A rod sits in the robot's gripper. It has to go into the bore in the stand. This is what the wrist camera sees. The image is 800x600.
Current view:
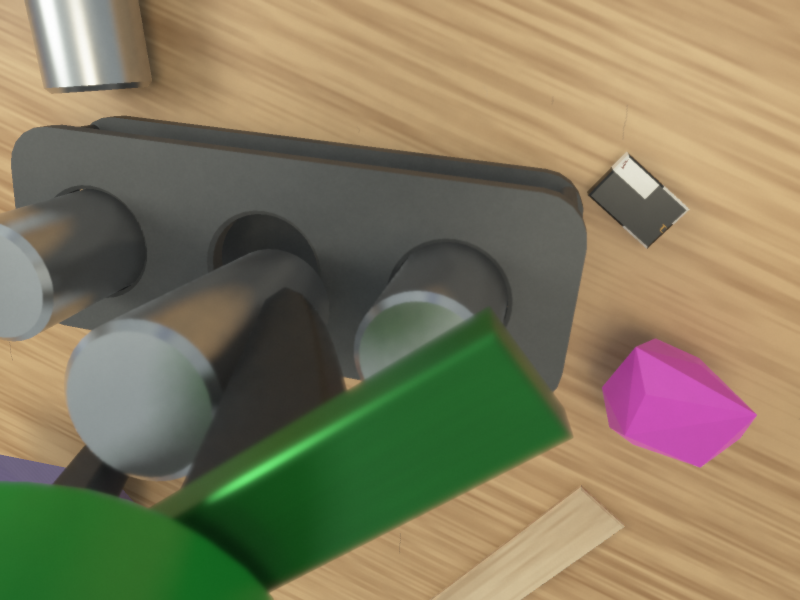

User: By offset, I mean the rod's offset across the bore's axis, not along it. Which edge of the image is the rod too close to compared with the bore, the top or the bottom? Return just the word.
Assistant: bottom
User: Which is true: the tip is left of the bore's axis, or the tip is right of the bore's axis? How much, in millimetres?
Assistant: right, 6 mm
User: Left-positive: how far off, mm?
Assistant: -6 mm
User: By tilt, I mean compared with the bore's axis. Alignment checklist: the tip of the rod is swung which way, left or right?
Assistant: left
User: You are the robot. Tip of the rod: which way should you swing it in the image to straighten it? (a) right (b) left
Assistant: a
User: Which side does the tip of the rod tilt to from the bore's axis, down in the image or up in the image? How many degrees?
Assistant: down, 5 deg
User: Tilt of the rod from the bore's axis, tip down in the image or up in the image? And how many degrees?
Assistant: down, 5 deg
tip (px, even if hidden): [276, 303]
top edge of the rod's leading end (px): [274, 254]
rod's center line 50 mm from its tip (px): [189, 368]
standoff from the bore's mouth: 7 mm
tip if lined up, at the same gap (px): [252, 277]
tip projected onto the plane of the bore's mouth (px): [285, 295]
